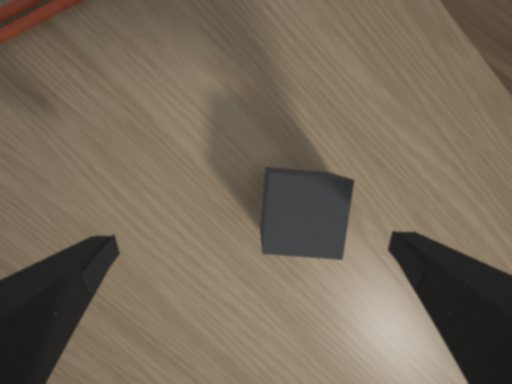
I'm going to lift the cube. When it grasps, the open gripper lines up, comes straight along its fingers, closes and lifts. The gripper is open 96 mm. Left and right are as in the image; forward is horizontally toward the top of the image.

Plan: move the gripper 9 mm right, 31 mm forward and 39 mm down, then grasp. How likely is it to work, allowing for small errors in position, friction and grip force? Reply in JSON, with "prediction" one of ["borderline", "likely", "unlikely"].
{"prediction": "borderline"}
